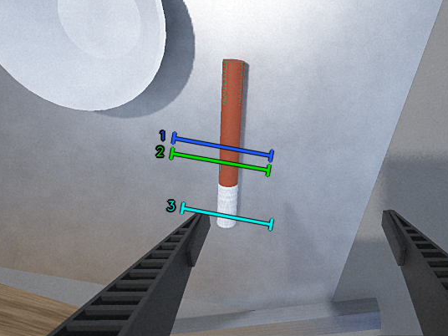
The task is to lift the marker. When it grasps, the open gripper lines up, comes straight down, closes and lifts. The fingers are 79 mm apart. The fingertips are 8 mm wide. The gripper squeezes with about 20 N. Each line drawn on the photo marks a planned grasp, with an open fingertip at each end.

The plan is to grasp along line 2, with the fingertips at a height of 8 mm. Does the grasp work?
Yes
